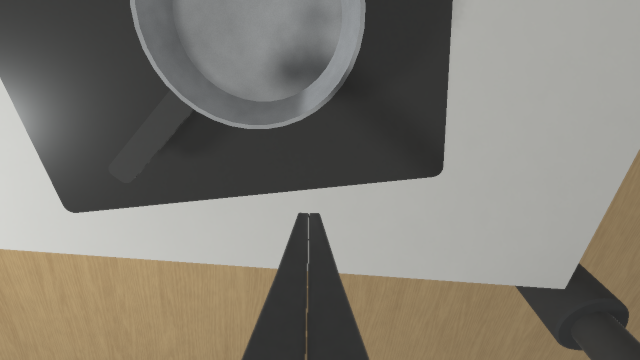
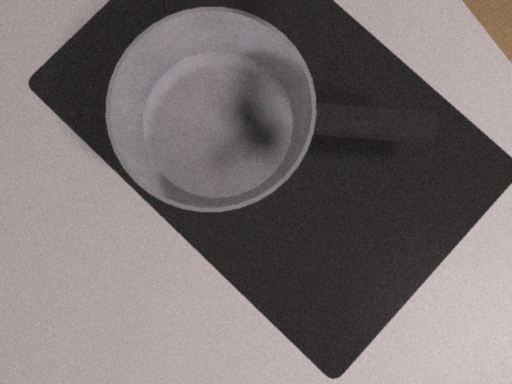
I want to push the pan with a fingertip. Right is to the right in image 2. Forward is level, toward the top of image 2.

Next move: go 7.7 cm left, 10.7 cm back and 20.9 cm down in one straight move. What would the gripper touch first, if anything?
The pan
